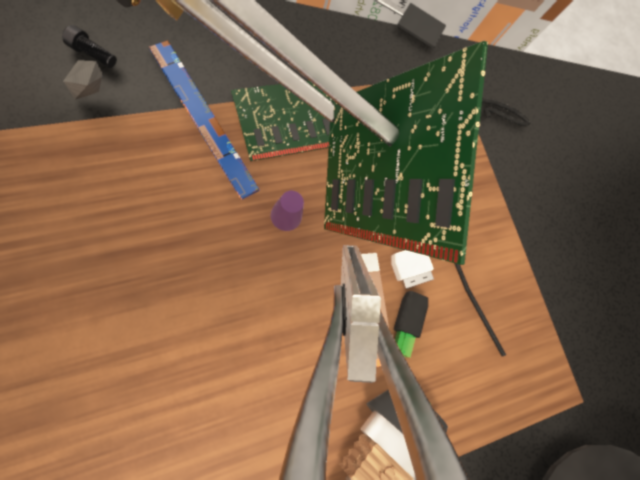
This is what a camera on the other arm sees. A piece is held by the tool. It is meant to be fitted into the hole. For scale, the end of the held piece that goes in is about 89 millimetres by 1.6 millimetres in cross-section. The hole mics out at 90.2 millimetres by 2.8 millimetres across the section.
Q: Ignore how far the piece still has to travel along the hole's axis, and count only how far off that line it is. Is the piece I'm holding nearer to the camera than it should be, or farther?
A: It's farther than it should be.
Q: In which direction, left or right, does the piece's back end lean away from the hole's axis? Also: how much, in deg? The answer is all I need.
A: Right, 1 degree
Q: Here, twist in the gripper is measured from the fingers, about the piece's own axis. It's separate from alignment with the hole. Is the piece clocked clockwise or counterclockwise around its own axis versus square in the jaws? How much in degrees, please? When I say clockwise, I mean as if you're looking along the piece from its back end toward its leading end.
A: Counterclockwise, 27 degrees
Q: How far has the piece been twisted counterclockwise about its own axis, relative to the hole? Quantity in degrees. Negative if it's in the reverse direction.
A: 27
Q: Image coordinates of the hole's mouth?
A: (355, 262)
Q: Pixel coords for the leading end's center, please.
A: (375, 242)
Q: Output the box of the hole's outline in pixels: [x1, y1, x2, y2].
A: [347, 246, 370, 292]
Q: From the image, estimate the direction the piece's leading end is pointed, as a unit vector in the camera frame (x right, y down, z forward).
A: [-0.05, 0.99, 0.13]
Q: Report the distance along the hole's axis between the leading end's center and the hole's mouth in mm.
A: 7.5 mm
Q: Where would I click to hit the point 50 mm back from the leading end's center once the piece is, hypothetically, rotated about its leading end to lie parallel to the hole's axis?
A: (384, 109)
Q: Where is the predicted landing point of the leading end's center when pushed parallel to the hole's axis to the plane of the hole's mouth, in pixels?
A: (374, 261)
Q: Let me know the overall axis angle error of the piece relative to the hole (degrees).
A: 1 degree
